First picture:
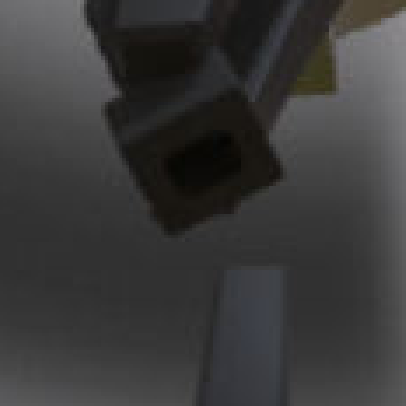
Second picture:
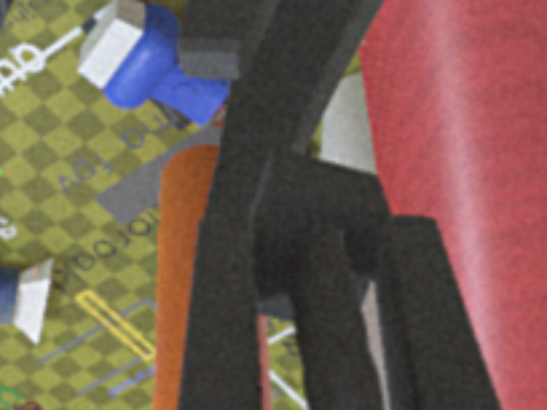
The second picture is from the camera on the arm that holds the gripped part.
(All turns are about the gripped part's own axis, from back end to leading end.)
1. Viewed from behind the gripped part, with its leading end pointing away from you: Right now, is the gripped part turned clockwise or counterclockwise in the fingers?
clockwise
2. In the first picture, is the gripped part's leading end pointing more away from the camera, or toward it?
toward
